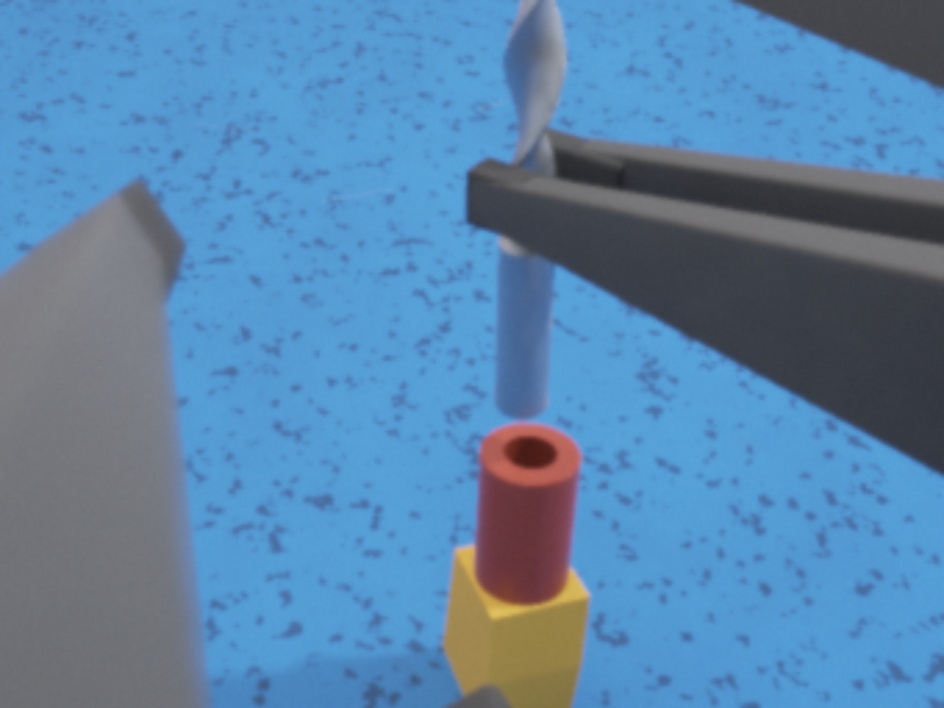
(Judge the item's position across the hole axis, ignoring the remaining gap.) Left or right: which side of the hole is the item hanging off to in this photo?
left

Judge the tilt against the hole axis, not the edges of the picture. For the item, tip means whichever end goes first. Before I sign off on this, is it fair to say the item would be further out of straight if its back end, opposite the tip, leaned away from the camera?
No

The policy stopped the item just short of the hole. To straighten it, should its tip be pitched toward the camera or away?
Its tip should be pitched toward the camera.

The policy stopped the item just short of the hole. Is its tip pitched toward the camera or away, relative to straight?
Its tip is pitched away from the camera.

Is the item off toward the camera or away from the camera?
away from the camera

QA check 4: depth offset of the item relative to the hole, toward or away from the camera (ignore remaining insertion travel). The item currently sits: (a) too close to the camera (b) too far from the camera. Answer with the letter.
b
